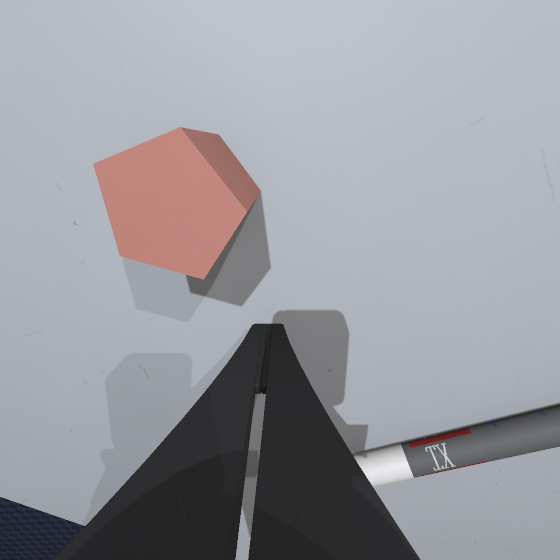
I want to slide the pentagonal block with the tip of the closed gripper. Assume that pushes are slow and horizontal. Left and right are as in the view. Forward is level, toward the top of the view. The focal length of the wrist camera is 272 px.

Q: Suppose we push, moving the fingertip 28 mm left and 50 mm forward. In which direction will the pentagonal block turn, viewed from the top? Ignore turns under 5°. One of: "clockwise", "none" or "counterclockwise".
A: clockwise
